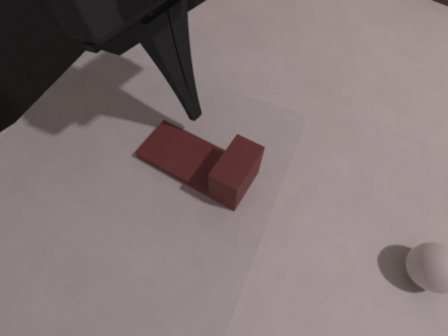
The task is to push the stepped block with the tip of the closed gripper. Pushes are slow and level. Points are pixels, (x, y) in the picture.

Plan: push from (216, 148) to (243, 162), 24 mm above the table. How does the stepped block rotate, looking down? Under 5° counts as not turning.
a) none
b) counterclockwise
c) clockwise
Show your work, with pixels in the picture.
In the picture, it goes mostly right.
The center of mass is at (213, 165).
The push's line passes above the center of mass.
Pushing right, above the center of mass, turns it clockwise.
Answer: c
